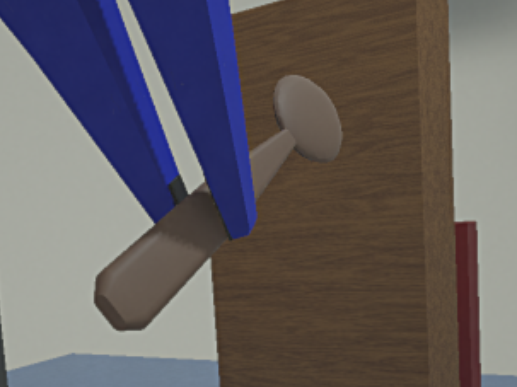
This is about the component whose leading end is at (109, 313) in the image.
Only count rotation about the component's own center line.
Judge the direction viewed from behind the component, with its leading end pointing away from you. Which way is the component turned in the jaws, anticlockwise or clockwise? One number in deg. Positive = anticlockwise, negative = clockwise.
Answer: -17
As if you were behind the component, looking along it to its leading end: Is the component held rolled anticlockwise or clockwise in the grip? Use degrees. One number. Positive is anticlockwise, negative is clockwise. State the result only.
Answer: -17
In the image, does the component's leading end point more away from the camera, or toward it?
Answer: Toward
